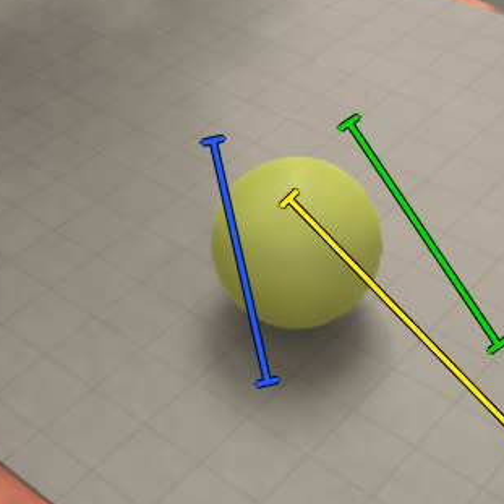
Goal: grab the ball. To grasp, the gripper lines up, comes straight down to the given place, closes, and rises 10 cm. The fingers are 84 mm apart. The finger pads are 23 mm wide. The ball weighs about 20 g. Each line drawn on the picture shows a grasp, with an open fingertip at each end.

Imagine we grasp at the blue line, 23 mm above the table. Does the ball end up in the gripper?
Yes.
